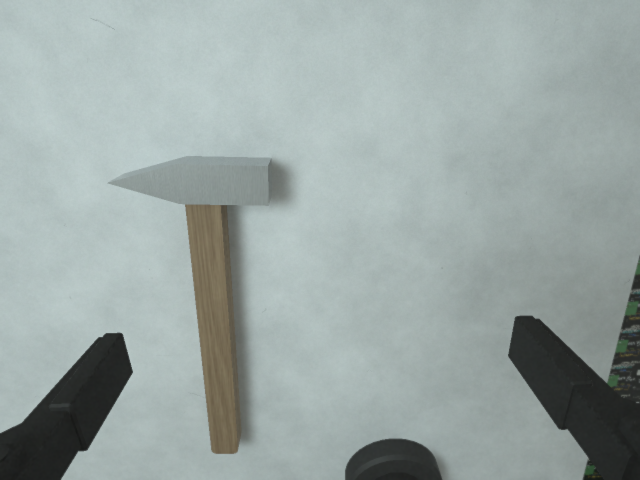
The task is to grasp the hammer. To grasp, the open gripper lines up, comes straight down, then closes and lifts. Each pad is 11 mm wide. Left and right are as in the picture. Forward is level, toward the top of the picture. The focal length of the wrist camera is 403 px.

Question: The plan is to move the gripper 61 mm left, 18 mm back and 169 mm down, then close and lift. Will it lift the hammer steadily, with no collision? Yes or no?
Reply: Yes
